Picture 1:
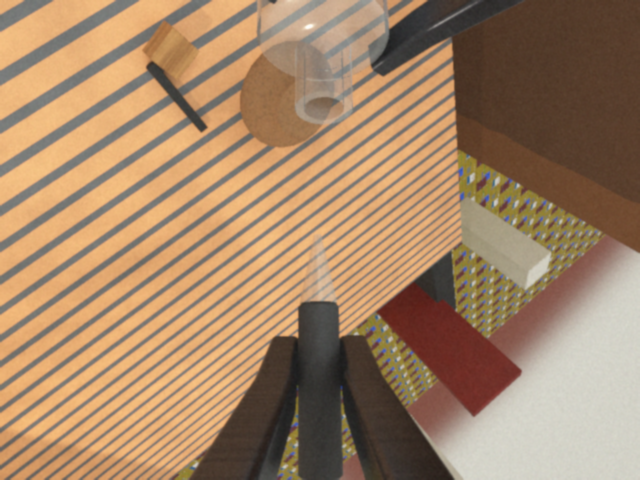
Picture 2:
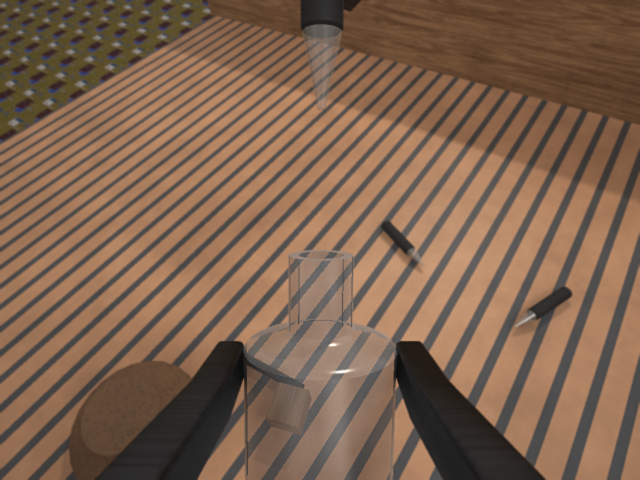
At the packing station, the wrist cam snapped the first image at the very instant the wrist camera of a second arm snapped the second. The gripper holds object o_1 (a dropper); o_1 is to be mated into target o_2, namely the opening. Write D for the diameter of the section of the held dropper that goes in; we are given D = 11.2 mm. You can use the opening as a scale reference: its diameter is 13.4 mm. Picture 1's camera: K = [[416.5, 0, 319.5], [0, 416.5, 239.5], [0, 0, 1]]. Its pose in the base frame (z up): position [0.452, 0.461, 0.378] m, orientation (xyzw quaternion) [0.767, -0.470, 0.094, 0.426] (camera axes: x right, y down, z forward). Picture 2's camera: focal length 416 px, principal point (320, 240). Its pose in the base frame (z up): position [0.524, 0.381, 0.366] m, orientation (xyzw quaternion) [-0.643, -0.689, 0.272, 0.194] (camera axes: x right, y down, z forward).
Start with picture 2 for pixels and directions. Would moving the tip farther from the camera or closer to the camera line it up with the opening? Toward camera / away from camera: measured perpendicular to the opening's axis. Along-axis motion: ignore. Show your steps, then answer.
Picture 2: tip at (321, 109), opening at (321, 254)
Picture 1: tip at (317, 234), opening at (324, 109)
Let g be the gap along the axis, d the offset away from picture 2's camera, and s the offset to the right in picture 2
s ≈ -0.3 mm
In picture 2 it looks 42.5 mm out along the axis: 0.99 g + 0.16 d = 42.5
In picture 1 it looks -2.8 mm across the axis (right is positive): -0.7 d - 0.72 s = -2.8
Solving: g = 42.2 mm, d = 4.3 mm
Answer: closer

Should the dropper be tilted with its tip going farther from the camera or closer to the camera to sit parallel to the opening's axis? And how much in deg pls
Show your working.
If it were straight, the dropper would be seen about 100° from end-on
It's seen about 100° from end-on
Its tail end leans 100 - 100 = 0°
Answer: 0 degrees

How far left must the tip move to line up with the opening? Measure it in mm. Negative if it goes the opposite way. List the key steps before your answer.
Tip at (321, 109), opening at (321, 254)
Gap along the axis ≈ 42.4 mm
Pushed straight in, it lands at (320, 252)
Its miss has a component of 1.1 px left
Scale that way ≈ 3.34 px/mm
Offset = 1.1 / 3.34 = 0.3 mm
Answer: -0.3

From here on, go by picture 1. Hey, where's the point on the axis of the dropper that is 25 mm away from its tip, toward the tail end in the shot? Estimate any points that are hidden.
(318, 315)

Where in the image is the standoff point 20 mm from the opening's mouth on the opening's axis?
(325, 164)

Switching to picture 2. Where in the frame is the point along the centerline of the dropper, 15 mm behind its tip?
(321, 55)

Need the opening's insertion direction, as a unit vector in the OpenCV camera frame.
[-0.01, 0.99, 0.13]

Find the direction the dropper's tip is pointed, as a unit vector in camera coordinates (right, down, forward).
[-0.01, 0.99, 0.13]

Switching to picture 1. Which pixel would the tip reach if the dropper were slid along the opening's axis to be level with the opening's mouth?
(316, 114)

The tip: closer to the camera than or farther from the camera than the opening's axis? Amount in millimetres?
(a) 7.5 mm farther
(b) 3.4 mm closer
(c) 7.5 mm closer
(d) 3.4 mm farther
d

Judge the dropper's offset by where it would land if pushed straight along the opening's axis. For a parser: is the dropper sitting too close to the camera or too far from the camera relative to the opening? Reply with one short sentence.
It is too far from the camera.
